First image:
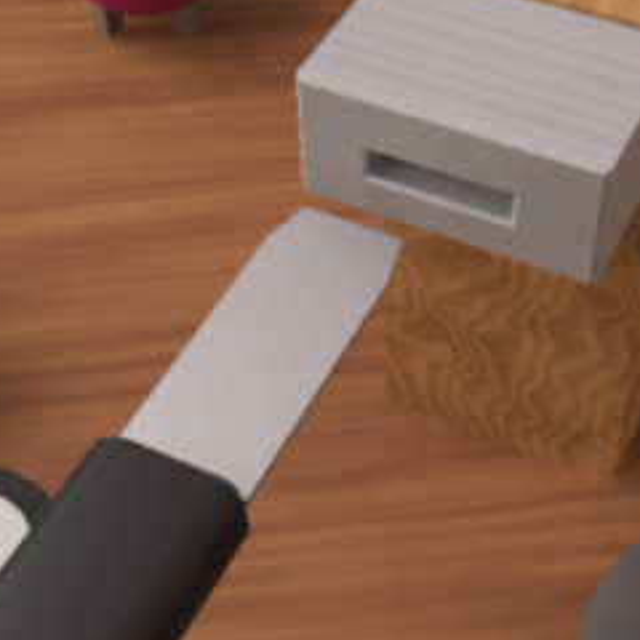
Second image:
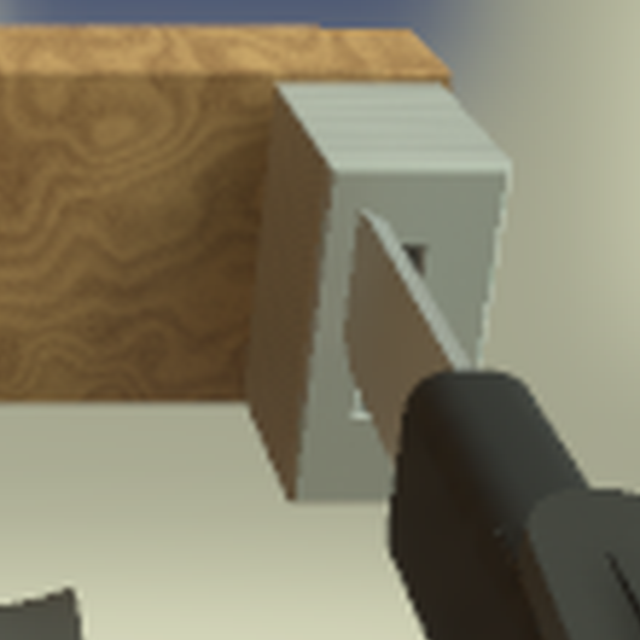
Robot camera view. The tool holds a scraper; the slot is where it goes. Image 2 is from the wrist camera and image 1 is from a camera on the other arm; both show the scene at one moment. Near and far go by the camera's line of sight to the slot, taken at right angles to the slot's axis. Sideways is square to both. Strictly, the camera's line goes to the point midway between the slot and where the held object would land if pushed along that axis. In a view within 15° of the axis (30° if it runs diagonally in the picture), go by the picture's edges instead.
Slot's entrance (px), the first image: [437, 187]
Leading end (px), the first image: [353, 225]
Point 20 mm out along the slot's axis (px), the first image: [375, 280]
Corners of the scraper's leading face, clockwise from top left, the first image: [304, 206], [402, 240], [402, 244], [305, 210]
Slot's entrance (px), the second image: [389, 334]
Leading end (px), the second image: [354, 272]
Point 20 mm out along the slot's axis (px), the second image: [434, 409]
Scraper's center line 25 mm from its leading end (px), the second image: [401, 363]
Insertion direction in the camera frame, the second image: [-0.02, -0.42, 0.91]
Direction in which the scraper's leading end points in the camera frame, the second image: [0.02, -0.41, 0.91]
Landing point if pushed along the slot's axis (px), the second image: [343, 254]
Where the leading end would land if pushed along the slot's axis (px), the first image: [370, 201]
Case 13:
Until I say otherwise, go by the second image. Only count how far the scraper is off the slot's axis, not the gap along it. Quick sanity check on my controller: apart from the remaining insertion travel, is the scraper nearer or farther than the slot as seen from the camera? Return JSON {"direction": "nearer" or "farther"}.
{"direction": "nearer"}
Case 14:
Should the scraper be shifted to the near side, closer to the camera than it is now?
No
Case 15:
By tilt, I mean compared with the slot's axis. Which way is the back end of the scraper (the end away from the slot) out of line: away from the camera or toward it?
Toward it
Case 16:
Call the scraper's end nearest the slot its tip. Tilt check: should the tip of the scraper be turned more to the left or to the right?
left
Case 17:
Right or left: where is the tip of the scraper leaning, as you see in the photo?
right
